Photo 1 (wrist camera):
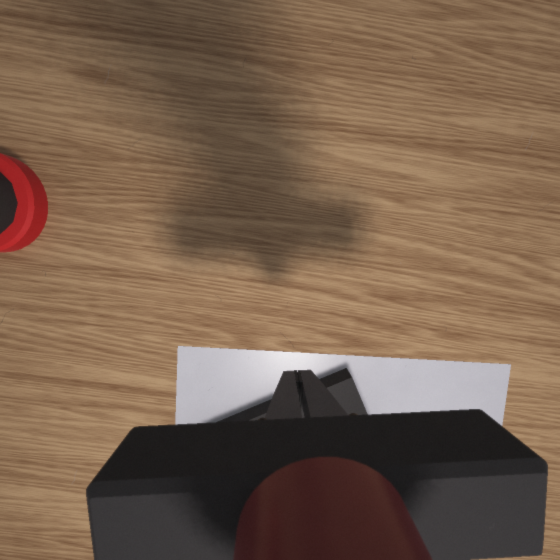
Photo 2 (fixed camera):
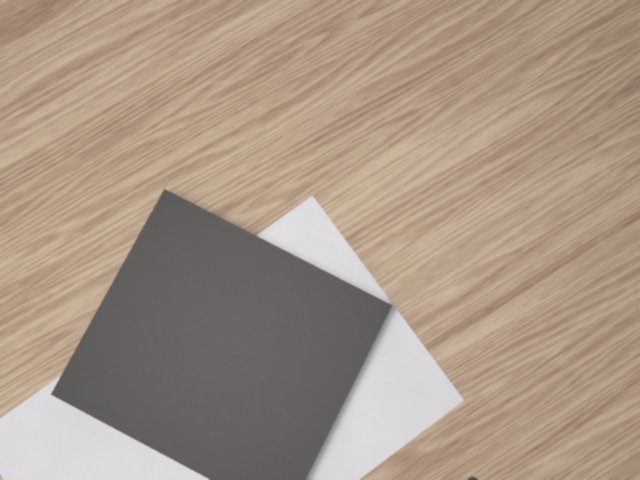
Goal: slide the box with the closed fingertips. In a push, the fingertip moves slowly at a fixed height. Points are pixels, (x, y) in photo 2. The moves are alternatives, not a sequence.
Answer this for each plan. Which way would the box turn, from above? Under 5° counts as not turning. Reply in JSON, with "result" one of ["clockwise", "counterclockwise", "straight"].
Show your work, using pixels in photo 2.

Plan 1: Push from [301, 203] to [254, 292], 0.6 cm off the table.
Center of mass: [224, 349]
Looking along the push, its line passes 0.1 cm right of the center of mass.
That leaves almost no lever to turn it.
Answer: {"result": "straight"}

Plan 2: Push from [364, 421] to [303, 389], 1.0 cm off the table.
Center of mass: [224, 349]
Looking along the push, its line passes 0.1 cm right of the center of mass.
That leaves almost no lever to turn it.
Answer: {"result": "straight"}

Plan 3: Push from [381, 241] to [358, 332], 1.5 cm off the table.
Center of mass: [224, 349]
Looking along the push, its line passes 10.1 cm left of the center of mass.
Pushing on the left turns it clockwise.
Answer: {"result": "clockwise"}

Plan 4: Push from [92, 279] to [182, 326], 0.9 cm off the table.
Center of mass: [224, 349]
Looking along the push, its line passes 0.1 cm left of the center of mass.
That leaves almost no lever to turn it.
Answer: {"result": "straight"}

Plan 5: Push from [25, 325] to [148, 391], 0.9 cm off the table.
Center of mass: [224, 349]
Looking along the push, its line passes 5.7 cm right of the center of mass.
Pushing on the right turns it counterclockwise.
Answer: {"result": "counterclockwise"}
